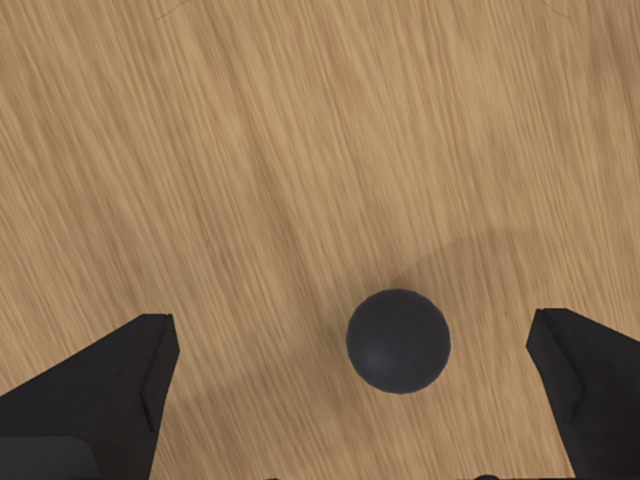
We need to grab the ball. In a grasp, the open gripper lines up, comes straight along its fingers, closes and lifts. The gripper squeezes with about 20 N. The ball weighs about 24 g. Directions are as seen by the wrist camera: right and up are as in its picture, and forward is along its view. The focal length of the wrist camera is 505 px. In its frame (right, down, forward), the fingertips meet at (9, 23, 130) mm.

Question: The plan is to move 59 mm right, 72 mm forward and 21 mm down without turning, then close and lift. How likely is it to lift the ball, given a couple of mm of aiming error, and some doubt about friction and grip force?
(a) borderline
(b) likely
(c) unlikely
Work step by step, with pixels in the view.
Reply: Open fingertips: (376, 352) and (603, 348)
Their height above the table: 28 mm
Way in: a finger hits the ball at (379, 375).
Answer: c

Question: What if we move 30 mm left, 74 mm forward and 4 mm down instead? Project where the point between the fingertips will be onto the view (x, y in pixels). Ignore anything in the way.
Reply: (266, 308)

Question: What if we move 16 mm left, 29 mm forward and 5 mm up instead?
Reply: (296, 297)

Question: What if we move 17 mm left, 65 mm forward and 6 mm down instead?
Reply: (299, 315)

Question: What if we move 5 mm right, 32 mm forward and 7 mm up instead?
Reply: (361, 289)

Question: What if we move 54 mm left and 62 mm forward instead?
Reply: (200, 300)

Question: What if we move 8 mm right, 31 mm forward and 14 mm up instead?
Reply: (371, 269)
